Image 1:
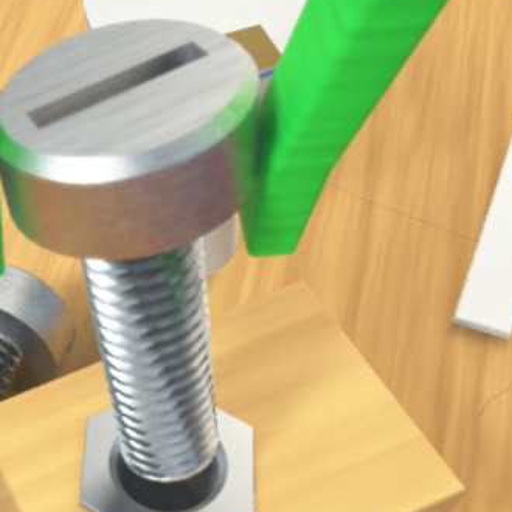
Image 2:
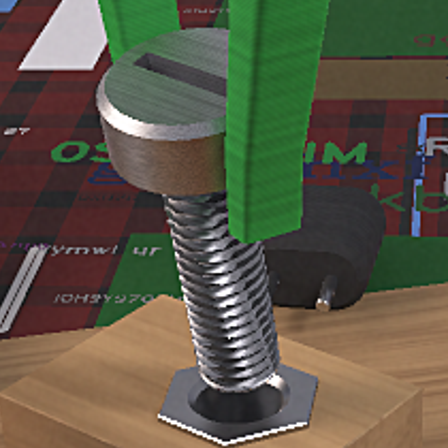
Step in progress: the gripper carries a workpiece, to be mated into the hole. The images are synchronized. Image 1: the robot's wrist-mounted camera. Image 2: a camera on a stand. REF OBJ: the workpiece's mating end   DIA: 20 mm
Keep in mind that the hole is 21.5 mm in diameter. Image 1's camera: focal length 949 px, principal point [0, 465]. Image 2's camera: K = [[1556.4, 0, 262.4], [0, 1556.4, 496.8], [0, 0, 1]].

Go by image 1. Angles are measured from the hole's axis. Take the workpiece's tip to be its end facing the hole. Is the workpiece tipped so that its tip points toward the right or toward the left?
Its tip points toward the right.

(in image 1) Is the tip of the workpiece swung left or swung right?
It's swung right.

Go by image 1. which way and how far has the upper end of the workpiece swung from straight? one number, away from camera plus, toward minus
+8°
